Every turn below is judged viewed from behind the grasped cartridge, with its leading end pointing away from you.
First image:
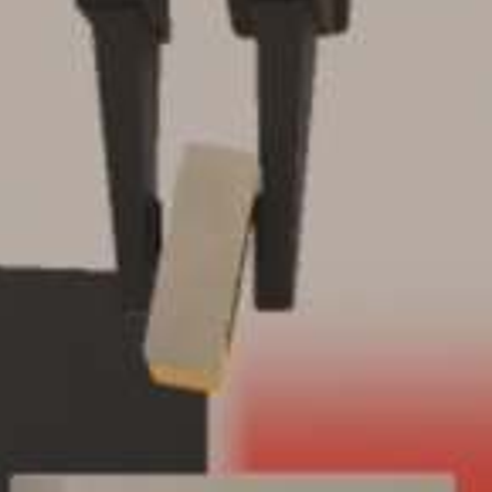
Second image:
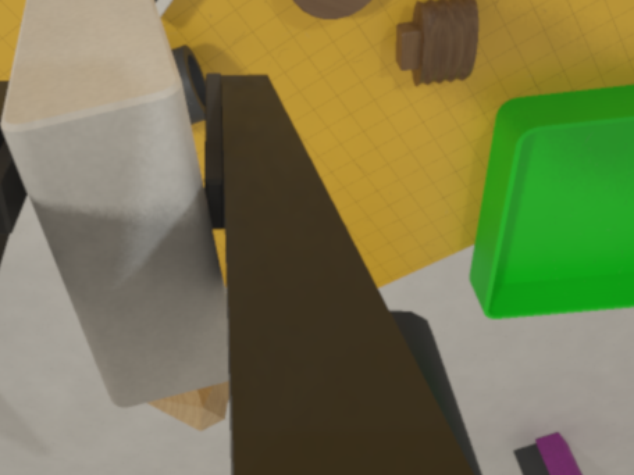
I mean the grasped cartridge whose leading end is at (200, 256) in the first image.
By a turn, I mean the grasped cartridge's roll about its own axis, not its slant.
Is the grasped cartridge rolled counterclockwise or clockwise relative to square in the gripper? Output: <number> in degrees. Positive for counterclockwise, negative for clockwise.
10.6
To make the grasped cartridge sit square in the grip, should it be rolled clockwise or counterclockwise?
clockwise
